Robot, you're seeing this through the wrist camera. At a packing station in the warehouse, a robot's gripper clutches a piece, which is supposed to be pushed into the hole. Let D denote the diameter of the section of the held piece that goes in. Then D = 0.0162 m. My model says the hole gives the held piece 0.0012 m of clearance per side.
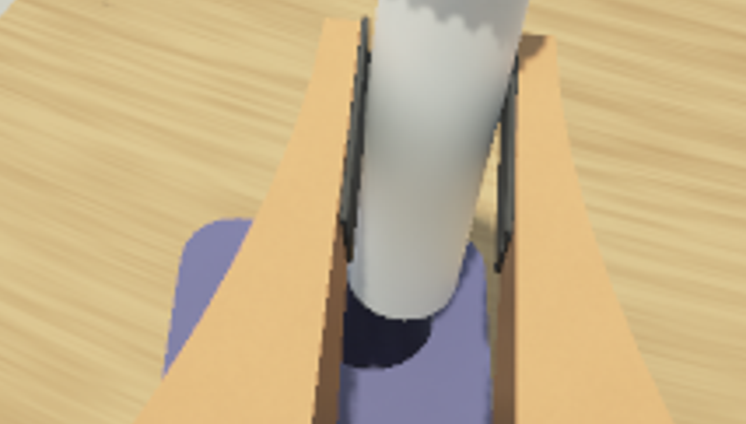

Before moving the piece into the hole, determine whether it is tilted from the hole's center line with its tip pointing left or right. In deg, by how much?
left, 4°
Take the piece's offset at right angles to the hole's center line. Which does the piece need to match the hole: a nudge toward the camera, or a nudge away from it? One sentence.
It needs a nudge toward the camera.
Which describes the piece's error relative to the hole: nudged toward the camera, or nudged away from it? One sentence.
It's nudged away from the camera.
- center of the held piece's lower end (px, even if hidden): (401, 276)
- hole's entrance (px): (371, 315)
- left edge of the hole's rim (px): (308, 312)
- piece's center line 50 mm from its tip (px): (445, 41)
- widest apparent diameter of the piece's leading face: 99 px
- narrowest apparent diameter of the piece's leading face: 81 px
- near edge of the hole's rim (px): (370, 369)
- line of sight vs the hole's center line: 30°
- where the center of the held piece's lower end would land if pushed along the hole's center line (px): (401, 289)
